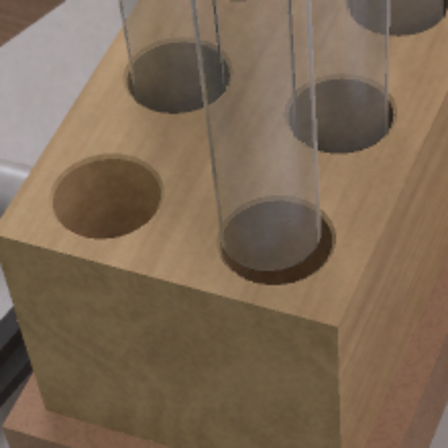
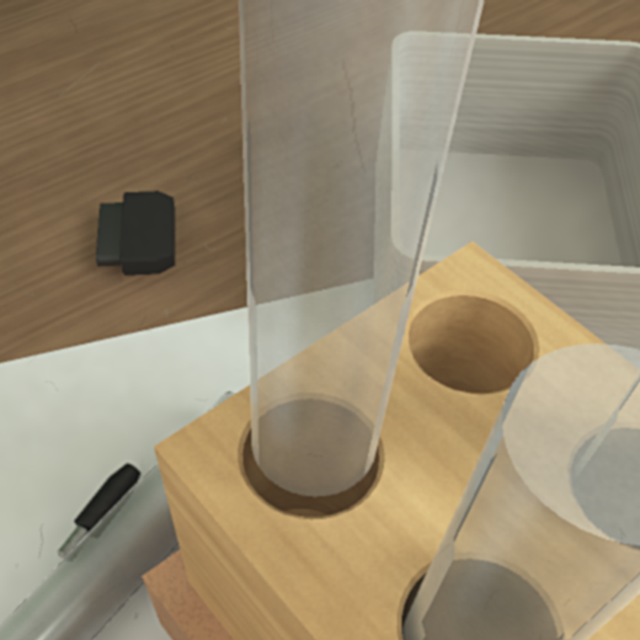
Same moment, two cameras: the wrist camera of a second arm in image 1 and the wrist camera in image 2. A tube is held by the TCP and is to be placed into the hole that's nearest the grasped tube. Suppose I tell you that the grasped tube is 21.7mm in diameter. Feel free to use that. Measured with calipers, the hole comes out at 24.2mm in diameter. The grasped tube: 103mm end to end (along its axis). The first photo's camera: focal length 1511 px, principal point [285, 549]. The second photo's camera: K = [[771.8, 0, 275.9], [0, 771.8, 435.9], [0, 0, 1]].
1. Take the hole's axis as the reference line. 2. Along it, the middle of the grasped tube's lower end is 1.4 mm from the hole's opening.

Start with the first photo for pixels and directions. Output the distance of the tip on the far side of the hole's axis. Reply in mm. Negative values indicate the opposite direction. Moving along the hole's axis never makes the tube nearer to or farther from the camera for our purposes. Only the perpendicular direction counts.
0
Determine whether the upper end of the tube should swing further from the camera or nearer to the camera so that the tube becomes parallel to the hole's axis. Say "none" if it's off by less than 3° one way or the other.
none
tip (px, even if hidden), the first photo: [270, 235]
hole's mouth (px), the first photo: [276, 239]
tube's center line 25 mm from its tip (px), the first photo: [263, 148]
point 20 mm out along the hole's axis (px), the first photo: [271, 172]
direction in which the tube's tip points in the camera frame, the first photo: [0.05, 0.52, 0.85]
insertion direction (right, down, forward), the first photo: [0.05, 0.51, 0.86]
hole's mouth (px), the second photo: [311, 453]
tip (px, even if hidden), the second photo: [313, 443]
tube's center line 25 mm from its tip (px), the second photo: [322, 356]
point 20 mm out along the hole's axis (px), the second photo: [316, 387]
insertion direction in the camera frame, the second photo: [0.00, 0.52, 0.85]
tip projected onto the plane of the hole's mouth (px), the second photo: [313, 447]
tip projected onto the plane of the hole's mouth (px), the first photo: [271, 240]
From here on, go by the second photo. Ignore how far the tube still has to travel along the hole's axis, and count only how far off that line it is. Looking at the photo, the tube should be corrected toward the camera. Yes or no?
Yes
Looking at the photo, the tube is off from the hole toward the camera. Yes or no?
No
